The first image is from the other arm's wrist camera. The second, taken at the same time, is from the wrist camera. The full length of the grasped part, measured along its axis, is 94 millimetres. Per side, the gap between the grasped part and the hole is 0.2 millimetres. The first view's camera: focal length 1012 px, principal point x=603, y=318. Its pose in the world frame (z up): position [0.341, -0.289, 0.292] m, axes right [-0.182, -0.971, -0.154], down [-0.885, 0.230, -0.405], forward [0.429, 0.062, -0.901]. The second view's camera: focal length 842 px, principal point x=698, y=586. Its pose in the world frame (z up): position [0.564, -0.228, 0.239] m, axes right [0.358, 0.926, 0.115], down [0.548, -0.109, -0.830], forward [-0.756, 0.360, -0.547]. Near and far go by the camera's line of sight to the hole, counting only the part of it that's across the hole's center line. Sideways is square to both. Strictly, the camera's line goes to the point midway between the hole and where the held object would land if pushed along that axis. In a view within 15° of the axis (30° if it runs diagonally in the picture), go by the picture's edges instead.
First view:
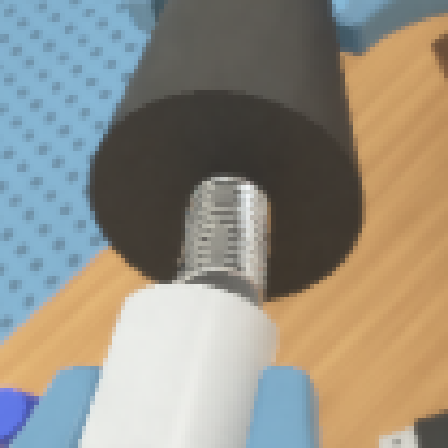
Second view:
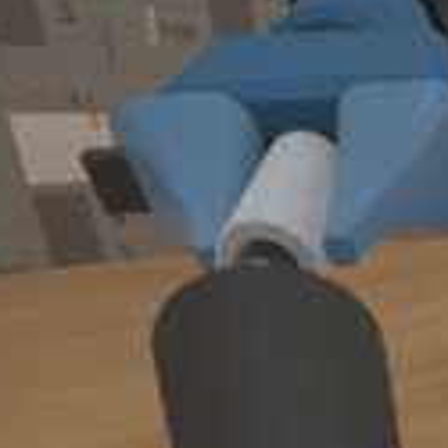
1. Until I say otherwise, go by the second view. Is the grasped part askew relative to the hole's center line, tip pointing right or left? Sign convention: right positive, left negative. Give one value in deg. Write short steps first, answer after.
Tip at x=262, y=284
30 mm back along its center line: x=284, y=404
If it were straight, that would be at x=224, y=371
The difference has a component of 68.1 px right
At about 7.76 px/mm, that's 68.1 / 7.76 = 8.8 mm
Its back end leans asin(8.8 / 30) = 17° that way, so its tip points left
So: -17
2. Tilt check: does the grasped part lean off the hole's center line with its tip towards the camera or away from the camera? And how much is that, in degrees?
4° towards
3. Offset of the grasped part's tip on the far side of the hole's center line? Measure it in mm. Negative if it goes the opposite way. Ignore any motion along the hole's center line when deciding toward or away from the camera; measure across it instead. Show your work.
The second view: tip at x=262, y=284, hole at x=268, y=268
The first view: tip at x=219, y=301, hole at x=202, y=323
Let g be the gap along the axis, d the offset away from the second view's camera, and s the offset to the right in the second view
s ≈ 0.1 mm
In the second view it looks 2.9 mm out along the axis: 0.44 g + 0.9 d = 2.9
In the first view it looks 2.9 mm out along the axis: 0.86 g - 0.23 d - 0.45 s = 2.9
Solving: g = 3.8 mm, d = 1.4 mm
So: 1.4
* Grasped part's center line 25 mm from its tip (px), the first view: x=235, y=177
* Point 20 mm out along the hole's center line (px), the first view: x=238, y=187
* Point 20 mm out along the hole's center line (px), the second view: x=246, y=320
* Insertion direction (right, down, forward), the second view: [-0.19, -0.68, 0.71]
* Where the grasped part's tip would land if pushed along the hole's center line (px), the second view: x=266, y=275
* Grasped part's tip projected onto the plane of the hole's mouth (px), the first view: x=212, y=329
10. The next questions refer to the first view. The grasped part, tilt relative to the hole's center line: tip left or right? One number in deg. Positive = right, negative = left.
4
